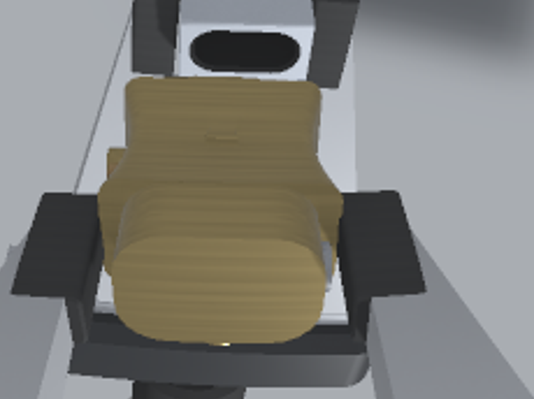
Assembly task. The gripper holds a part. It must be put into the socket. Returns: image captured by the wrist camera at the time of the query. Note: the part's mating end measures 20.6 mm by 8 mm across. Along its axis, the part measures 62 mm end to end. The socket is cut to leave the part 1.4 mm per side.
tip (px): x=223, y=92
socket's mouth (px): x=245, y=52
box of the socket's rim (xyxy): [193, 33, 296, 70]
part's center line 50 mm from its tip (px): x=219, y=242
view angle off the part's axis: 29°
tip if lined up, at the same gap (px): x=246, y=90
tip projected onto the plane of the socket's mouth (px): x=222, y=53
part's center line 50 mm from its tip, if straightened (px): x=225, y=294

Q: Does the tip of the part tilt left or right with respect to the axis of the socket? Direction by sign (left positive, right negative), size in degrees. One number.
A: -1

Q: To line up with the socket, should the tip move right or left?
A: right

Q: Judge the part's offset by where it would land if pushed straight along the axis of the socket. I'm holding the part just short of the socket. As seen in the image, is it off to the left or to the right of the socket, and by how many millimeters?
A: To the left, 5.0 mm

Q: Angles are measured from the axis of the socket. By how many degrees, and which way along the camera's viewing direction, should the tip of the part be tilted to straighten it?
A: 16° toward the camera

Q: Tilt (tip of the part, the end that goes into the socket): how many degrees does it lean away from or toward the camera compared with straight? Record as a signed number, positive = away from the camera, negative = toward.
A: 16°

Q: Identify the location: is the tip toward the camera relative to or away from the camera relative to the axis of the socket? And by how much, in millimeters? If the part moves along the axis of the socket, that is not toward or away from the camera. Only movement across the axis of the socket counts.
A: away, 0.3 mm
